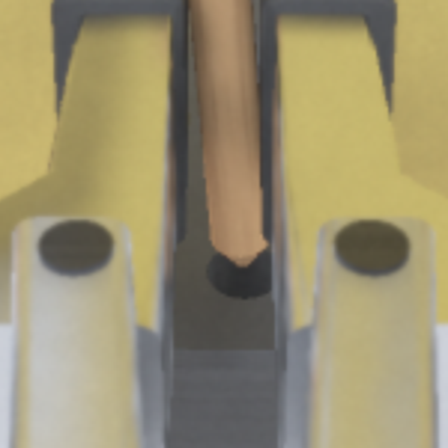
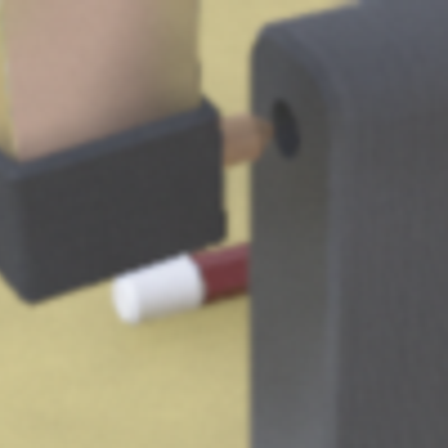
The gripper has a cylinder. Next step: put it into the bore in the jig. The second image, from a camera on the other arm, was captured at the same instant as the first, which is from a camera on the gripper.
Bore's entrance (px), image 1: (244, 271)
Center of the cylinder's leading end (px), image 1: (242, 261)
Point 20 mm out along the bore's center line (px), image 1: (245, 93)
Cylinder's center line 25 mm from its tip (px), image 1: (223, 33)
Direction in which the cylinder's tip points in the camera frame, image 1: [0.07, 0.83, 0.55]
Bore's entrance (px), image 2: (285, 129)
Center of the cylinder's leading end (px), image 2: (271, 129)
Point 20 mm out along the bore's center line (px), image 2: (118, 171)
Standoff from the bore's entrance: 1.7 mm
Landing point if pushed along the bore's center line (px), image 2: (285, 125)
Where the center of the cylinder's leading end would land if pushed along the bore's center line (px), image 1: (242, 276)

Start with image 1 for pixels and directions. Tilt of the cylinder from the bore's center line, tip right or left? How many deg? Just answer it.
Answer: Right, 3.9 deg

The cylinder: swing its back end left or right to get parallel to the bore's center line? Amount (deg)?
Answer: Right, 3.9 deg

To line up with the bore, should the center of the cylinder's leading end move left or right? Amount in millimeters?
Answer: Right, 0.1 mm
